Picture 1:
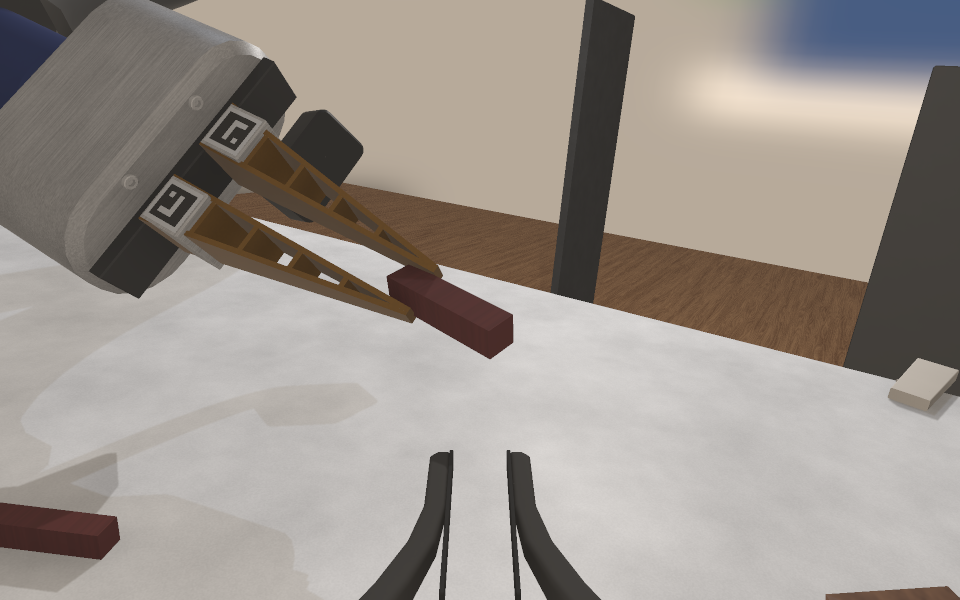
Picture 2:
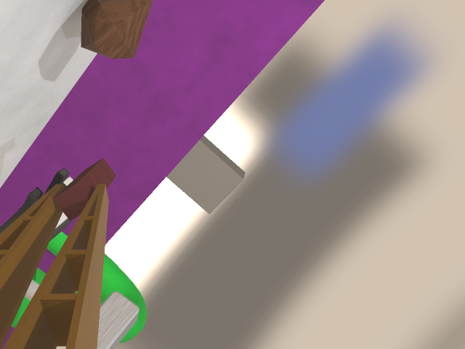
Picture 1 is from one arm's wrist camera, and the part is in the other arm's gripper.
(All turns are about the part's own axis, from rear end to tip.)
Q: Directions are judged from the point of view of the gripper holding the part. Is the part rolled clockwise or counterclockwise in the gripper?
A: counterclockwise
